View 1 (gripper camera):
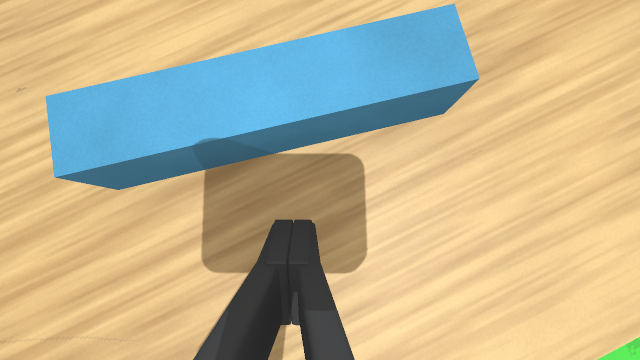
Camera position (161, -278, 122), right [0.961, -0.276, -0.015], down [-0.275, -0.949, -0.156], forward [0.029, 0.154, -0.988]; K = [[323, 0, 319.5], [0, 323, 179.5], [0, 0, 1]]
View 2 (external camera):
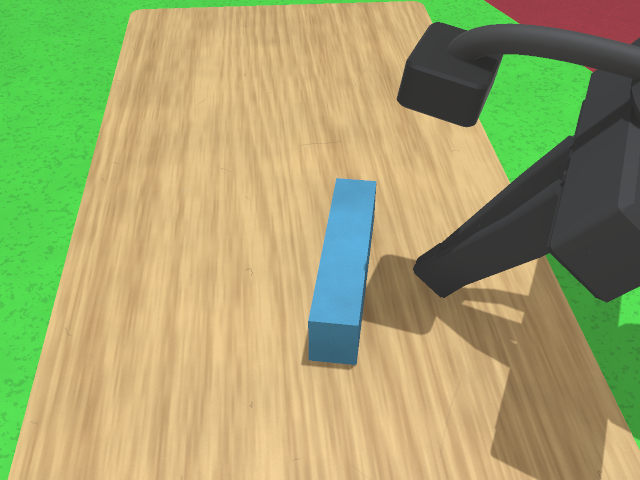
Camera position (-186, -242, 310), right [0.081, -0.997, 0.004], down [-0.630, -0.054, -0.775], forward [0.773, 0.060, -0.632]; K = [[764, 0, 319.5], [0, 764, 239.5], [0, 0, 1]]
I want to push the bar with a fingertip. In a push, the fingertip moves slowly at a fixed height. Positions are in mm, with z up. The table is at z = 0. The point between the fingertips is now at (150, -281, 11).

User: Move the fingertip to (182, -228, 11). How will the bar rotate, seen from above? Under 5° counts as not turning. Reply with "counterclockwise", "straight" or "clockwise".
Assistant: counterclockwise

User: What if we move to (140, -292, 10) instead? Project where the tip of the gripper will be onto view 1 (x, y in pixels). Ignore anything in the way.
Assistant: (276, 288)
